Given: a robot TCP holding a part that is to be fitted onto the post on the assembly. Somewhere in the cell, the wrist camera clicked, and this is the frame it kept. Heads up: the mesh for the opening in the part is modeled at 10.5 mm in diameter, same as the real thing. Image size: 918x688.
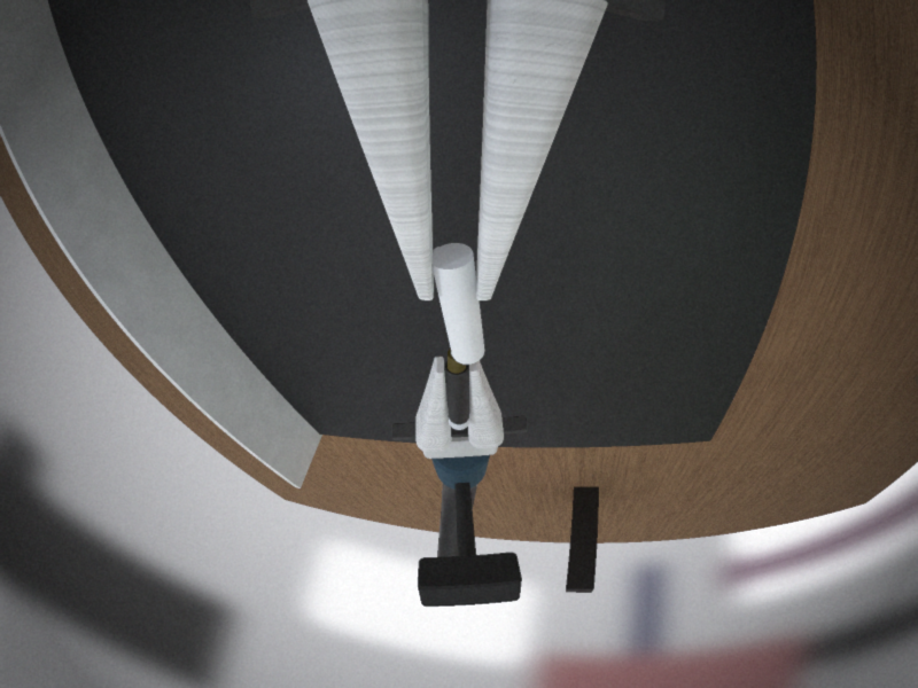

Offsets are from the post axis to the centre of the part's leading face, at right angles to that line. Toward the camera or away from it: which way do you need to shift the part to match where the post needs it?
Away

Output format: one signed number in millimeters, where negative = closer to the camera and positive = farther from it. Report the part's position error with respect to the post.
-9.5

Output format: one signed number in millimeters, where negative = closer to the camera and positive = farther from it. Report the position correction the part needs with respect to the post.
9.5

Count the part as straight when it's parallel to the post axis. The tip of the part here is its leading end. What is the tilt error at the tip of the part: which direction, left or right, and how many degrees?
Right, 5.7°

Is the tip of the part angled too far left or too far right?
Too far right

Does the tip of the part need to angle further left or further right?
Further left

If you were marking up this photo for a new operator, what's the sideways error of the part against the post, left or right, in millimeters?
Right, 5.5 mm

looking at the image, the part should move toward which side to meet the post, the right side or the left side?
the left side

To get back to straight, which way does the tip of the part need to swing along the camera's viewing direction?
Toward the camera

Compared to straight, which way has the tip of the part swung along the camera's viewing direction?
Away from the camera

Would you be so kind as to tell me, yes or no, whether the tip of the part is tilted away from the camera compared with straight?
Yes
